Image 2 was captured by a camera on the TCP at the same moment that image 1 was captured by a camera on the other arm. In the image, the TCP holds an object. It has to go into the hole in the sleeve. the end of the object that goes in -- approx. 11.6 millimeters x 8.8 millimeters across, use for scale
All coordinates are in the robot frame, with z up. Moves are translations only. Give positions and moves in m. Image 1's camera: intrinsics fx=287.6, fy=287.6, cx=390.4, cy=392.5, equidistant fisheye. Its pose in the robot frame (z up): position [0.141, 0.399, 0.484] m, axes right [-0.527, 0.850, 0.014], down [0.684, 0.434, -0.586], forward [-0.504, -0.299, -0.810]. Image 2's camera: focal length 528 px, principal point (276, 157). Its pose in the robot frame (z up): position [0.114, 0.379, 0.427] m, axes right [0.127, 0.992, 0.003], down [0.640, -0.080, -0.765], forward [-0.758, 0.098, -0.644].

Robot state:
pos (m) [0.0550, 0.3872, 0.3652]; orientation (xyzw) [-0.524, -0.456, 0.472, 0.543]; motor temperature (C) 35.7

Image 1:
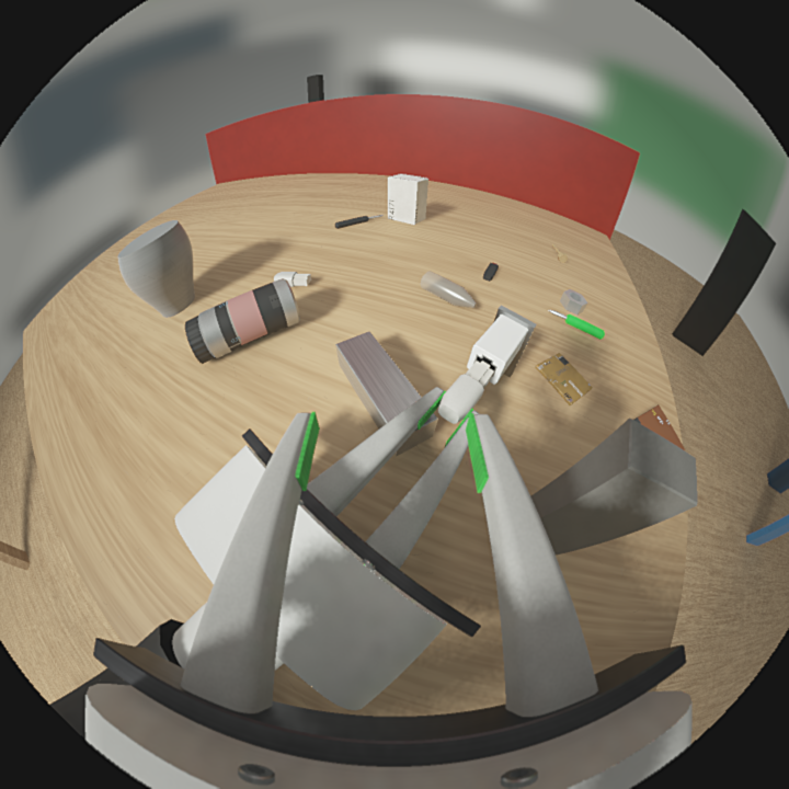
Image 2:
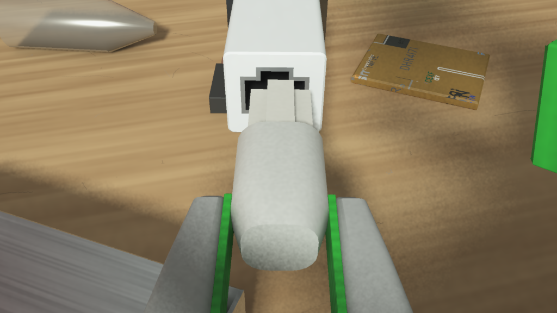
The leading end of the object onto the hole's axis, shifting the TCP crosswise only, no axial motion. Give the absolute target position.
[0.0548, 0.3860, 0.3637]
